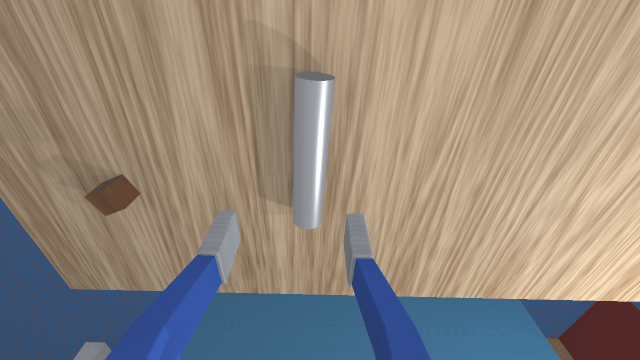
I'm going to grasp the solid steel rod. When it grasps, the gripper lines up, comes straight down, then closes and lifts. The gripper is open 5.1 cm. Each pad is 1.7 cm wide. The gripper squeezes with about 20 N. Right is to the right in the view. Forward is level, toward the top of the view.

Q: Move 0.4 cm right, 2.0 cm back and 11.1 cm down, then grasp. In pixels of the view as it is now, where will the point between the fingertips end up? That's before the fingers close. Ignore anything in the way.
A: (309, 156)

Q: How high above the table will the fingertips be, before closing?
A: 0.8 cm

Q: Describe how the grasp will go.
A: It's held firmly, and lifts cleanly.
